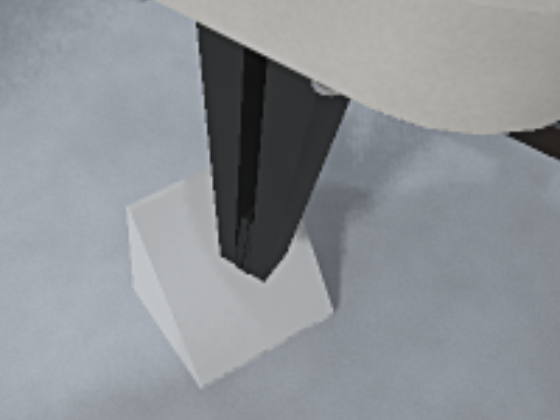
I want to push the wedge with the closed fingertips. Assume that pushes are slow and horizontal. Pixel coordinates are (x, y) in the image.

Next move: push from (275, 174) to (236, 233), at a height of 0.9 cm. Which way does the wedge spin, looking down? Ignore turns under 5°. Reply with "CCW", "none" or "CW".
none
